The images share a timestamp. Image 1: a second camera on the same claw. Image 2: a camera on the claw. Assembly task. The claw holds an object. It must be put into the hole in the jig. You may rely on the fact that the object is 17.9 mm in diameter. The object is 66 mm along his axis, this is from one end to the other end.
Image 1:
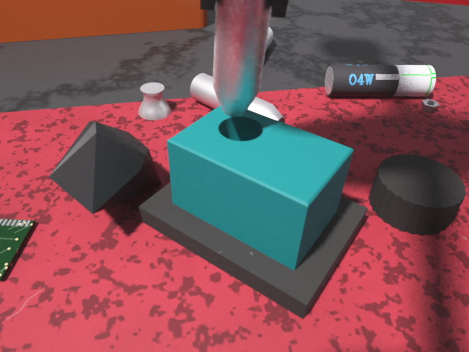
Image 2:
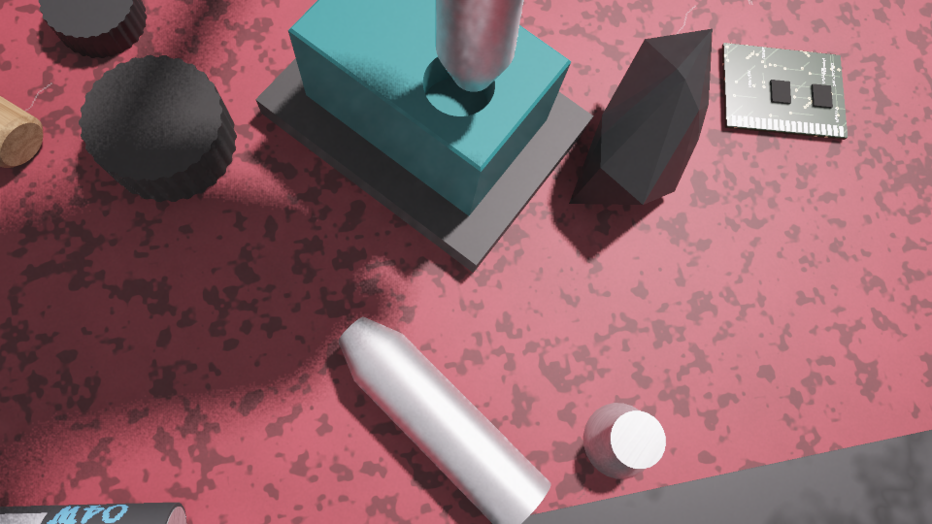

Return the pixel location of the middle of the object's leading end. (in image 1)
x=234, y=109

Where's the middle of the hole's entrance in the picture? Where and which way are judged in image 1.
x=240, y=128

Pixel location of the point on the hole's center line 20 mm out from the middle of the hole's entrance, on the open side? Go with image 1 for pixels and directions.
x=242, y=82

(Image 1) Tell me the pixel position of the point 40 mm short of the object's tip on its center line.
x=243, y=7

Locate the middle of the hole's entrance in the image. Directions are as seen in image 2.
x=459, y=83

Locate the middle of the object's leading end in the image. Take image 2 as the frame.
x=473, y=74

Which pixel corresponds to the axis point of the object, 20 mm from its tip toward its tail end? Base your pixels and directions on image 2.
x=477, y=18

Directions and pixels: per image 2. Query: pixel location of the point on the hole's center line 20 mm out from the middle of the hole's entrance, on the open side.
x=465, y=38

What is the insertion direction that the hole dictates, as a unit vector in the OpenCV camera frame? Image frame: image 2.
[-0.08, 0.26, 0.96]

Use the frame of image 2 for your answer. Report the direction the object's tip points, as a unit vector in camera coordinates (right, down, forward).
[-0.04, 0.35, 0.93]

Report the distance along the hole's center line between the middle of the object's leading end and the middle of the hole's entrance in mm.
7.6 mm

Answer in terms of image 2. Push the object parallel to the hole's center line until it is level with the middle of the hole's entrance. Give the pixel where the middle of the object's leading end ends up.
x=470, y=90

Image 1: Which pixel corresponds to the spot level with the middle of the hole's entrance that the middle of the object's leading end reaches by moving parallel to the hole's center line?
x=233, y=125

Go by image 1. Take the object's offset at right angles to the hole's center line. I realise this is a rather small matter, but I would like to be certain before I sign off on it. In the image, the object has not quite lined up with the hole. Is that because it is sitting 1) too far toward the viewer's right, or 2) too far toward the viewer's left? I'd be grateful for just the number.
2

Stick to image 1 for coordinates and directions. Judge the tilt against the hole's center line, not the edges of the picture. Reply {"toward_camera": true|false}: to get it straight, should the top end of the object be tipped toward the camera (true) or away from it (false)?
{"toward_camera": false}

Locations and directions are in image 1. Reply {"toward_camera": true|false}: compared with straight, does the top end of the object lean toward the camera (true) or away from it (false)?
{"toward_camera": true}

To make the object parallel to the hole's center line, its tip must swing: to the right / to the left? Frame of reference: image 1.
right

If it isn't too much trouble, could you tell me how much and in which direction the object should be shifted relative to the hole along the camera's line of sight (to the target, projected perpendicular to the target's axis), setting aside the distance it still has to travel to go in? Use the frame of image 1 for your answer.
1.7 mm toward the camera
